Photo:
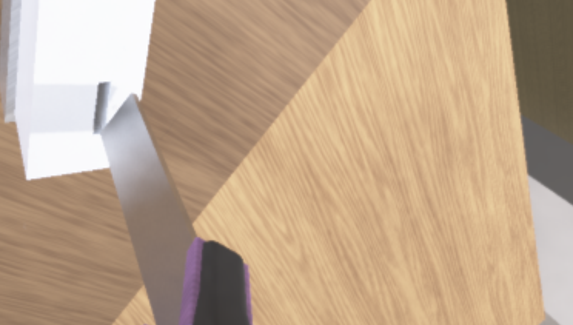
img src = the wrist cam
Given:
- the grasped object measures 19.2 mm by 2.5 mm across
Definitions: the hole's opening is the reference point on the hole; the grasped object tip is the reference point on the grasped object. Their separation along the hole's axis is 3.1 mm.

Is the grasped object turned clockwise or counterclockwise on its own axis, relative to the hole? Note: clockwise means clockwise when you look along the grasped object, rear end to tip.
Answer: Clockwise

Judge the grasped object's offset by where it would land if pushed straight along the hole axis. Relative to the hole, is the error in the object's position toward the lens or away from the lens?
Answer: Away from the lens

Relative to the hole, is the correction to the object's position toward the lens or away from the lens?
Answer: Toward the lens

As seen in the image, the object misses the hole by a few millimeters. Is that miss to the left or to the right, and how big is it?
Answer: To the right, 4.4 mm

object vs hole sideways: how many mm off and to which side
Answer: 4.4 mm, right

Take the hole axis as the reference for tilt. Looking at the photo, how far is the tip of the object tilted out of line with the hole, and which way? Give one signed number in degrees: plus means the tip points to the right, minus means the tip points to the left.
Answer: 4°

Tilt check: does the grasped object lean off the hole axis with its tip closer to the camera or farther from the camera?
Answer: Closer

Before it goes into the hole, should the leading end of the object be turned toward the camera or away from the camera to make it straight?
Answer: away
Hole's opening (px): (101, 108)
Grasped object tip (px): (118, 113)
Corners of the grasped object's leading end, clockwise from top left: (131, 91), (136, 93), (105, 134), (99, 132)
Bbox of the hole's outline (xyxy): [92, 82, 110, 135]
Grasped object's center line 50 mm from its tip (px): (160, 232)
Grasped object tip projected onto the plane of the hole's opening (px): (115, 108)
